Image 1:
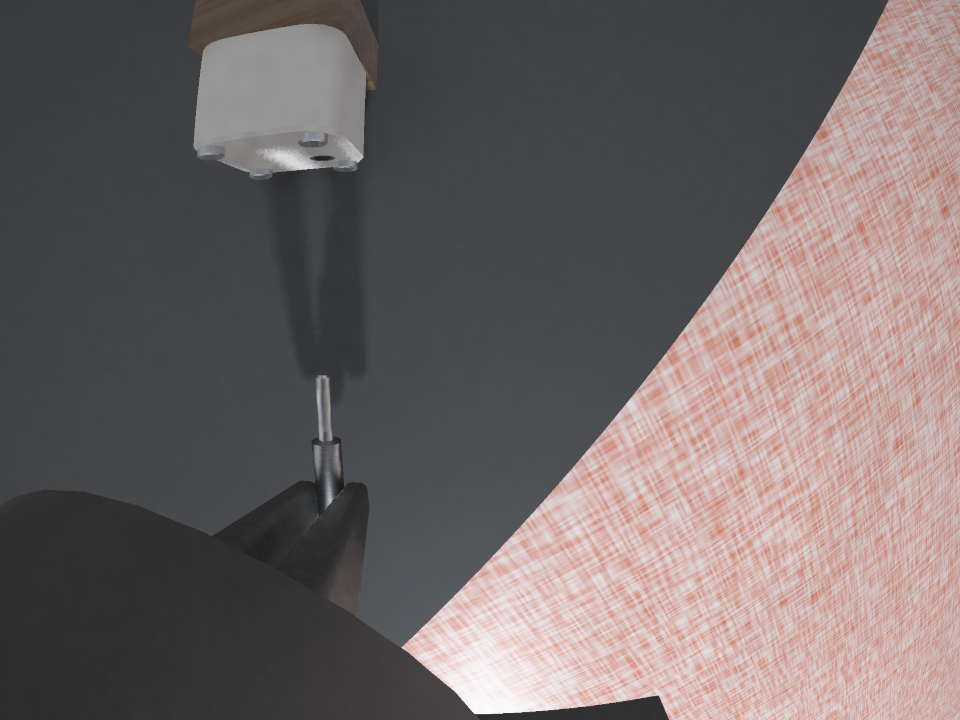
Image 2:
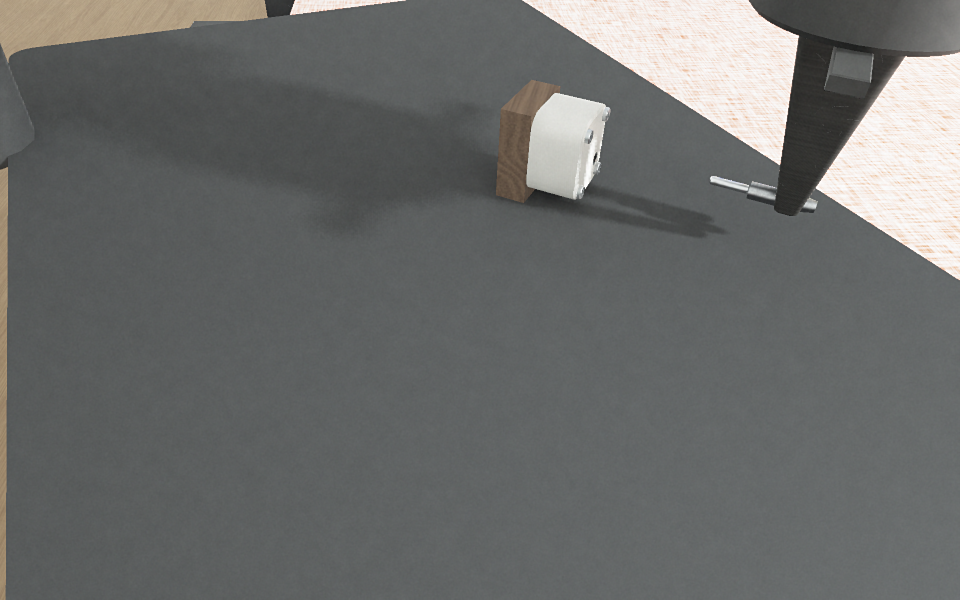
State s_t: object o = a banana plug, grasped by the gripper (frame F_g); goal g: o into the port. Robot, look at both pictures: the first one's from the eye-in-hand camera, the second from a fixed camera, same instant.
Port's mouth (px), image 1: [322, 158]
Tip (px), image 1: [322, 374]
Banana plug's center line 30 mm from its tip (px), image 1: [329, 481]
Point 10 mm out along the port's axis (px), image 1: [322, 195]
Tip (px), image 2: [710, 179]
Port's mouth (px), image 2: [594, 158]
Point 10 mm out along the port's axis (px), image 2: [614, 163]
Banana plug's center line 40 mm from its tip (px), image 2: [799, 203]
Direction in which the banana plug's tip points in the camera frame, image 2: [-0.89, -0.32, 0.33]
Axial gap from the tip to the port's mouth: 56 mm
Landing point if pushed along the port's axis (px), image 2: [596, 150]
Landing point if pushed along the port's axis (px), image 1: [318, 154]
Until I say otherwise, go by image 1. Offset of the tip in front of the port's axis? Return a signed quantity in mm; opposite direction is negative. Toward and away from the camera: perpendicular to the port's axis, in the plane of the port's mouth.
4
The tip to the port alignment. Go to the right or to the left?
Right
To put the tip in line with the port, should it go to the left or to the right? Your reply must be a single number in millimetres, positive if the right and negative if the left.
1
